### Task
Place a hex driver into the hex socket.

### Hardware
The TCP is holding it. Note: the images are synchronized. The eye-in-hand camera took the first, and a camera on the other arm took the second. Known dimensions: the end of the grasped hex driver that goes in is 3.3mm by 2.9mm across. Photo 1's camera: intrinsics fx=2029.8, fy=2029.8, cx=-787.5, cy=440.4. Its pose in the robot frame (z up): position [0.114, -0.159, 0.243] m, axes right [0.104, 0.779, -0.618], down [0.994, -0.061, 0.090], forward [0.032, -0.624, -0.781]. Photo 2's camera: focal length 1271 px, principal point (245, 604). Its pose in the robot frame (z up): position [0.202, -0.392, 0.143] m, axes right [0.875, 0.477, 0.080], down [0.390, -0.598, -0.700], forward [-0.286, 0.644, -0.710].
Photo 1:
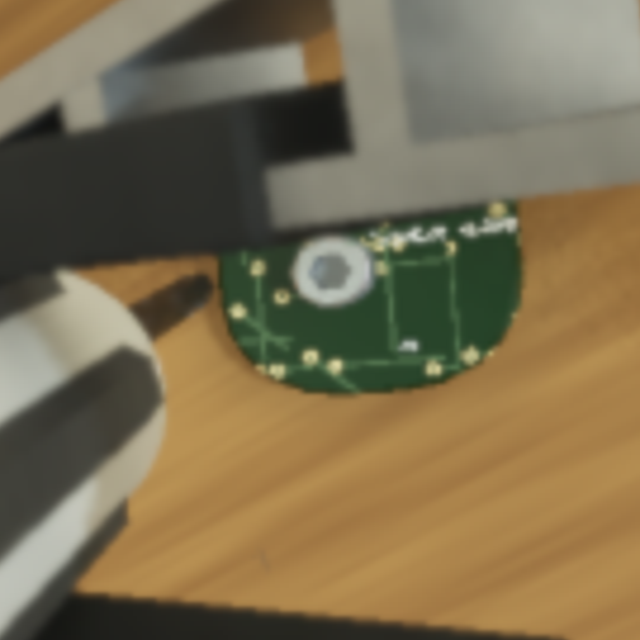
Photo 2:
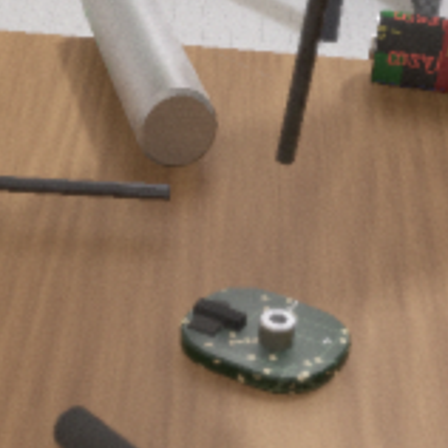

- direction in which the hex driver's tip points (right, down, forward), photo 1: [0.53, -0.14, 0.84]
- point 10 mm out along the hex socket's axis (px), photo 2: (283, 272)
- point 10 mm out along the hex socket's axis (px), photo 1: (310, 274)
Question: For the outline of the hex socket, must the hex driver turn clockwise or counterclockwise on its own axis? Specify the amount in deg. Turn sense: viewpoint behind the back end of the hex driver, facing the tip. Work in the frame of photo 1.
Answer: Unclear from this view: somewhere between 8.0° clockwise and 26.0° counterclockwise. A closer look or another angle would help.
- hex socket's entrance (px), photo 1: (329, 272)
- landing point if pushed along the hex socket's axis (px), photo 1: (275, 278)
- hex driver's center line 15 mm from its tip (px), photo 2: (302, 73)
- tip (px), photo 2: (284, 161)
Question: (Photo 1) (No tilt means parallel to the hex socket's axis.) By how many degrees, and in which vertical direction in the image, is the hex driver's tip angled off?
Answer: 2.4° up
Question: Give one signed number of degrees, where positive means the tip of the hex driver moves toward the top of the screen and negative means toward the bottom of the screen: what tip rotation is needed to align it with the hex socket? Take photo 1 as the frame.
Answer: -2.4
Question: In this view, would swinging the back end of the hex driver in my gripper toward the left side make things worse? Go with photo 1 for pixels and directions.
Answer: No
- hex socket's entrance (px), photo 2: (278, 318)
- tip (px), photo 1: (196, 289)
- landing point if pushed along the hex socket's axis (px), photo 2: (266, 331)
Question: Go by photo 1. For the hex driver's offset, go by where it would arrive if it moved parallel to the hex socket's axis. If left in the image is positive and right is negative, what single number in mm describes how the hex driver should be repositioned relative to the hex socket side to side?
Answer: -5.0 mm
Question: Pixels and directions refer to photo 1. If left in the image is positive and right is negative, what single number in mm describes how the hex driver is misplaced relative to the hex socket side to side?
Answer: +5.0 mm
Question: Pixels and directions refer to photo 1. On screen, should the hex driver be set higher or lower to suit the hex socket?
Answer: higher
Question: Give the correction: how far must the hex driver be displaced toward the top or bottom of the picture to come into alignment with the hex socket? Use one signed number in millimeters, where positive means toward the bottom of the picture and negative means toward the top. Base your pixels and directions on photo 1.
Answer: -0.8 mm
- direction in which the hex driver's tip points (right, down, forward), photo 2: [-0.18, 0.74, 0.65]
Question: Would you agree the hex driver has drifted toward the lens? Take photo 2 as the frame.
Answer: Yes
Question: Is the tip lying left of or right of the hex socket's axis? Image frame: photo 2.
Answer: left
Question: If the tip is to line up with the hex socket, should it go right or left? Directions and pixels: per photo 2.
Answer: right
